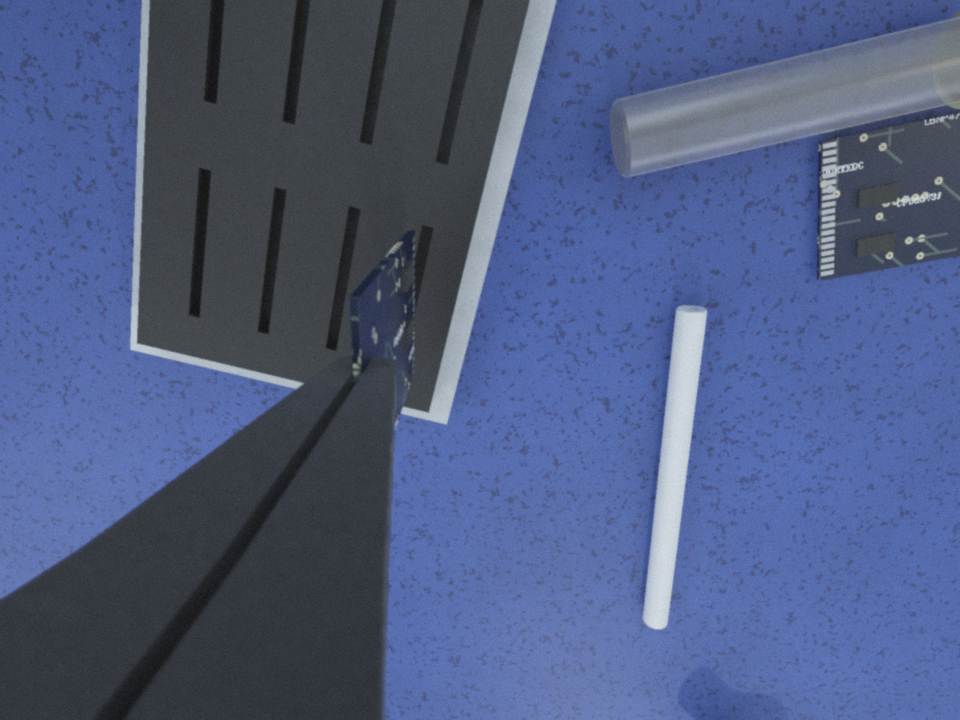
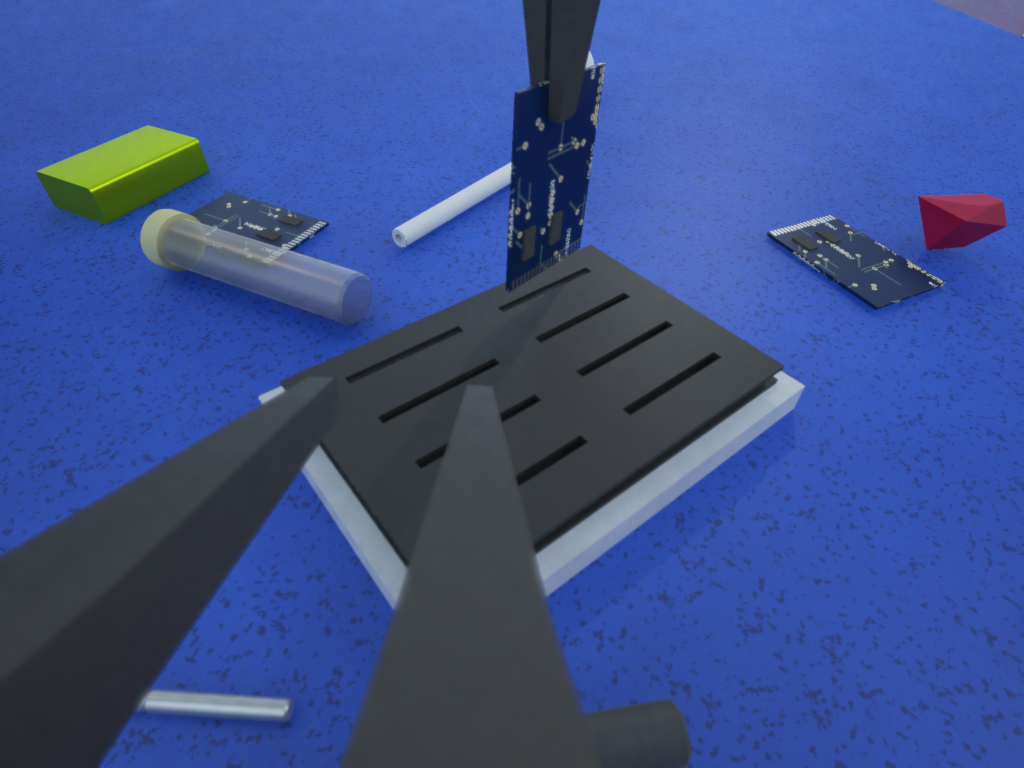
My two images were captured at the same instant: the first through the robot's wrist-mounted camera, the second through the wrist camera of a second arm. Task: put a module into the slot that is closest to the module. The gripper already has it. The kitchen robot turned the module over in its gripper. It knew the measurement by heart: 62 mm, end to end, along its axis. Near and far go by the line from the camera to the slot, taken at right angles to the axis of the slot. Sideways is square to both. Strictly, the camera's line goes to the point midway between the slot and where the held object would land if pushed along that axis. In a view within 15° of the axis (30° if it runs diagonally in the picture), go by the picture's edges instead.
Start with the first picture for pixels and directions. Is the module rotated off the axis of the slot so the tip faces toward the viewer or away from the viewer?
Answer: toward
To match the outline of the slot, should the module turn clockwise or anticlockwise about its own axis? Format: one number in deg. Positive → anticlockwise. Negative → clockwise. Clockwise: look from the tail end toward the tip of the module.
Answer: -11
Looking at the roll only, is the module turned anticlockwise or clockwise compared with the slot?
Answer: anticlockwise
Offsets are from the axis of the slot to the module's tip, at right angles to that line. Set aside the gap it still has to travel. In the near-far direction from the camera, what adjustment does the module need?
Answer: Move it farther from the camera.
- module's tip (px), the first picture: (411,304)
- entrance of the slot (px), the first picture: (412,299)
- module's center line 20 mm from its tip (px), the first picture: (399,329)
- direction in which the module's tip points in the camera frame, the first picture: [0.04, -0.39, 0.92]
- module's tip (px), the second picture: (544,268)
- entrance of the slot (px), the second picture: (546,288)
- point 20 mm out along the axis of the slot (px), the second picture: (549,239)
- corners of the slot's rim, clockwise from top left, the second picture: (497,307), (585,267), (591,271), (503,312)
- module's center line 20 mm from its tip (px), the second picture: (549,215)
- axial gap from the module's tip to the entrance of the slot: 8.2 mm
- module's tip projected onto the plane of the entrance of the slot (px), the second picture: (543,288)
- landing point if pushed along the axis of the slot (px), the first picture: (415,297)
